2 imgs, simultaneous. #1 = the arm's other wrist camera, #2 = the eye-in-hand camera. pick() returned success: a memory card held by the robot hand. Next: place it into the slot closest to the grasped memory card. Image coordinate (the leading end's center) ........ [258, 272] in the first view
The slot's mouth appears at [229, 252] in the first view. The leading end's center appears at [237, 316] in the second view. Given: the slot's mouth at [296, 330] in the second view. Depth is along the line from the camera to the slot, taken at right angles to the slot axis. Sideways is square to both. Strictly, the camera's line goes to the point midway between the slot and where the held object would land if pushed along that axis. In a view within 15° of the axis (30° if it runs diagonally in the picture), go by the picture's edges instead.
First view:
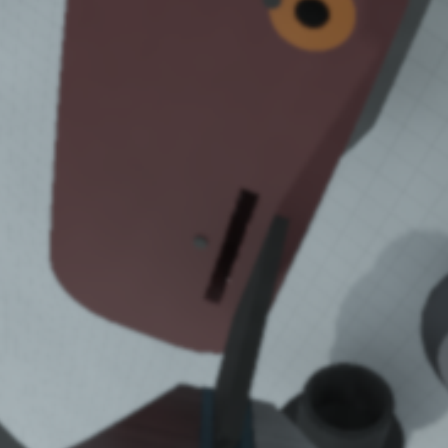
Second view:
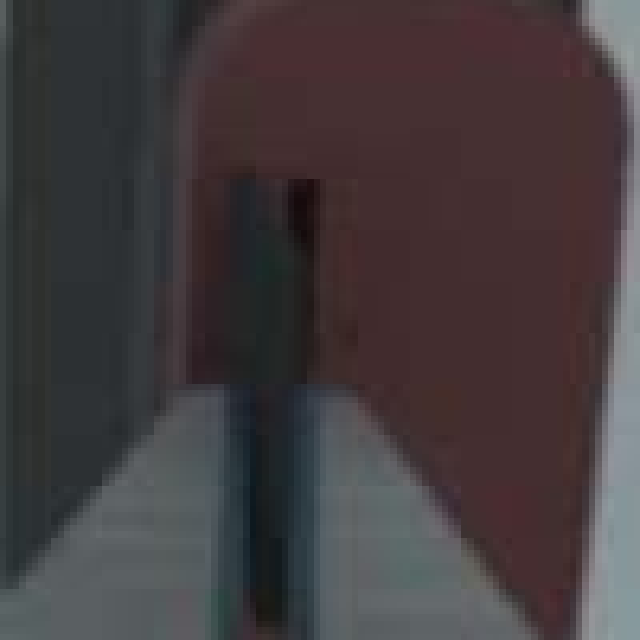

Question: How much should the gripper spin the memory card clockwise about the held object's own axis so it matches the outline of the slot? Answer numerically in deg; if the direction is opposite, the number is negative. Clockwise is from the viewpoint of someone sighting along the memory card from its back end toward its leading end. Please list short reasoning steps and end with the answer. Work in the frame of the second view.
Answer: Across its leading end, its midline runs from [224, 316] to [251, 316]
Matched to the slot, that would run from [224, 316] to [251, 316]
So it's rolled about 0°
So: 0
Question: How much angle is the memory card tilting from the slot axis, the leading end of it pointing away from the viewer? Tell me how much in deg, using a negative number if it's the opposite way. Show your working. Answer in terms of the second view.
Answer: Leading end at [237, 316]
30 mm back along its center line: [275, 443]
If it were straight, that would be at [302, 442]
The difference has a component of 12.4 px toward the viewer
At about 14.63 px/mm, that's 12.4 / 14.63 = 0.8 mm
Its back end leans asin(0.8 / 30) = 2° that way, so its leading end points away from the viewer
So: 2
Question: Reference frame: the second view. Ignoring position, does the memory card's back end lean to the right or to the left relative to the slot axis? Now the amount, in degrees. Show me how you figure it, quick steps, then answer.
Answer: Leading end at [237, 316]
30 mm back along its center line: [275, 443]
If it were straight, that would be at [302, 442]
The difference has a component of 23.5 px to the left
At about 15.74 px/mm, that's 23.5 / 15.74 = 1.5 mm
Its back end leans asin(1.5 / 30) = 3° that way, so its leading end points to the right
So: left, 3 deg
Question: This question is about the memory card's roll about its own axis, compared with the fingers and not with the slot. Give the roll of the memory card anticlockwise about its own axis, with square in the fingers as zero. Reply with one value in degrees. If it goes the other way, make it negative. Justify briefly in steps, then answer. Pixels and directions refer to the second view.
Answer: Across its leading end, its midline runs from [224, 316] to [251, 316]
Square in the fingers, that would run from [224, 316] to [251, 316]
So it's rolled about 0°
So: 0
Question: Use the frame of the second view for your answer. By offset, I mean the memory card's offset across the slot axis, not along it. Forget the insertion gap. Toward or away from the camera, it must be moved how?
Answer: Away from the camera
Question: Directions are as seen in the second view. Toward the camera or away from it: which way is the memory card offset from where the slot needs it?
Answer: Toward
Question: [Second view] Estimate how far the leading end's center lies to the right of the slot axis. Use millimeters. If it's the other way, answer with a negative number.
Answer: -3.5
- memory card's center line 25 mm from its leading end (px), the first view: [219, 428]
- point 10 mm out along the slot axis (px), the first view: [209, 306]
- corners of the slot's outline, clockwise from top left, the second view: [289, 180], [320, 180], [302, 474], [272, 474]
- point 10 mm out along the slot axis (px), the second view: [318, 367]
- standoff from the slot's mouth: 0.5 mm
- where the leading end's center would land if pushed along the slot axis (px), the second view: [237, 314]
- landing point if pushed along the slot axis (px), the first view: [259, 269]
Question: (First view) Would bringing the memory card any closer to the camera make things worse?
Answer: No
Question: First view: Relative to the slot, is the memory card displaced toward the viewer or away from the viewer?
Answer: Away from the viewer
